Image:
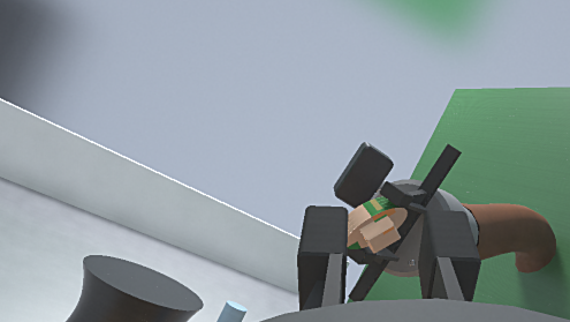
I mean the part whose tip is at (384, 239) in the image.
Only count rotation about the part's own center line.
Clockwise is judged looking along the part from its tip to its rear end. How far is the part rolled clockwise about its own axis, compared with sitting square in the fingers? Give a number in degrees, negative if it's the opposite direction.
30

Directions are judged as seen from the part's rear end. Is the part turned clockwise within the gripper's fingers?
no

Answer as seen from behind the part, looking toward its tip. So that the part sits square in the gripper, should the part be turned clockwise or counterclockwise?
clockwise

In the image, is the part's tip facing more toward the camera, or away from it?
toward
